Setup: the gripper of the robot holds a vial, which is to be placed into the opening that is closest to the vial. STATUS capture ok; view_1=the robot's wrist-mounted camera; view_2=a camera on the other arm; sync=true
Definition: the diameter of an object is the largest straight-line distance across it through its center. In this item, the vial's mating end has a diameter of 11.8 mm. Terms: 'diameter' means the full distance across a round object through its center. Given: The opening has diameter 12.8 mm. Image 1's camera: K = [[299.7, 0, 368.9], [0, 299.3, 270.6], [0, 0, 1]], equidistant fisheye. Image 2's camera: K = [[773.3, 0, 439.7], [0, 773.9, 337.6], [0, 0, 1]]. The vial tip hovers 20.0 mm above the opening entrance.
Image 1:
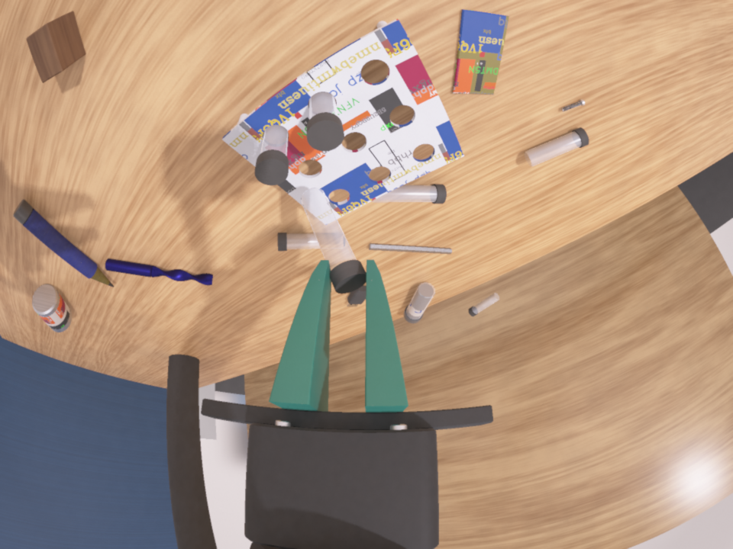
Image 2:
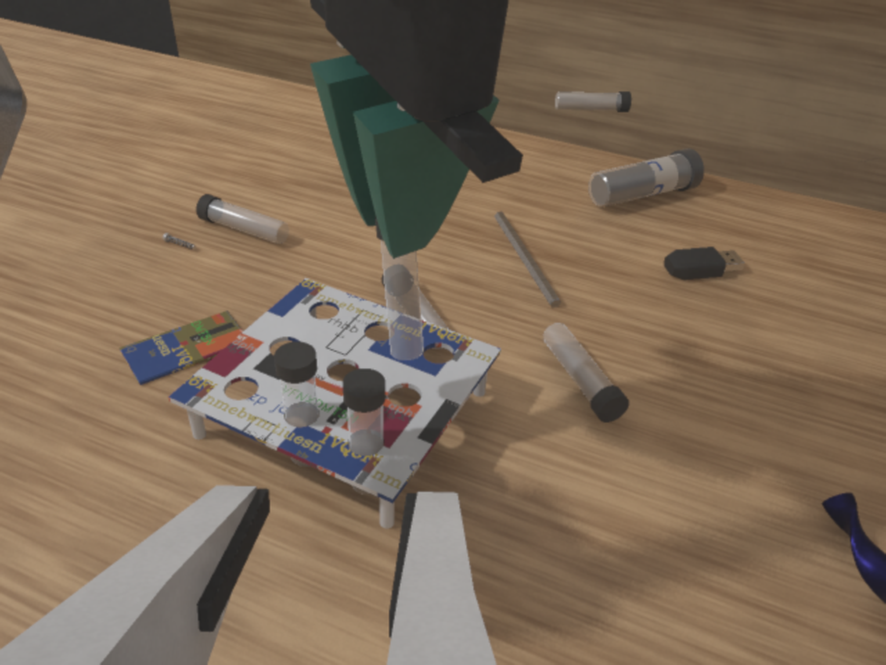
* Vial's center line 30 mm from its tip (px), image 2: (401, 275)
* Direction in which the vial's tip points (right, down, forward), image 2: [0.05, 0.90, 0.44]
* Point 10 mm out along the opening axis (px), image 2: (404, 375)
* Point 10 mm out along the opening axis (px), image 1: (310, 181)

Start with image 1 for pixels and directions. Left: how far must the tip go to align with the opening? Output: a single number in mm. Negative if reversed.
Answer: 0
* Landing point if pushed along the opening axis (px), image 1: (310, 170)
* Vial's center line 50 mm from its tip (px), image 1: (350, 281)
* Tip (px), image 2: (407, 353)

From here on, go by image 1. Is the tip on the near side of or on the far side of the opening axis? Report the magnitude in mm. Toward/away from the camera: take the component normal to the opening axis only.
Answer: Far side, 1 mm

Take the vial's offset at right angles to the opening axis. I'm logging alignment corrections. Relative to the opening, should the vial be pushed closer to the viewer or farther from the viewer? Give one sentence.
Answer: It should be pushed closer to the viewer.
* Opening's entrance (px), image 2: (404, 394)
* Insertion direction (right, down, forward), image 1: [-0.16, -0.84, 0.51]

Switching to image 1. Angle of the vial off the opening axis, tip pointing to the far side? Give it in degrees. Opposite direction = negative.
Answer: -2

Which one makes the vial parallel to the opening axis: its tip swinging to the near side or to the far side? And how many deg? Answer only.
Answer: Far side, 2°
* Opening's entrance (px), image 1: (310, 169)

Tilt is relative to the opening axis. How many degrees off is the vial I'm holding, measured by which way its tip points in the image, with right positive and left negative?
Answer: -15°

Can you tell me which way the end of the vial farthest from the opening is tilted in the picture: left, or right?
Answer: Right

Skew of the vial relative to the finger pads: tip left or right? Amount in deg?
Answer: Left, 24°
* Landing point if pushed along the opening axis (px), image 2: (406, 393)
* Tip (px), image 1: (312, 195)
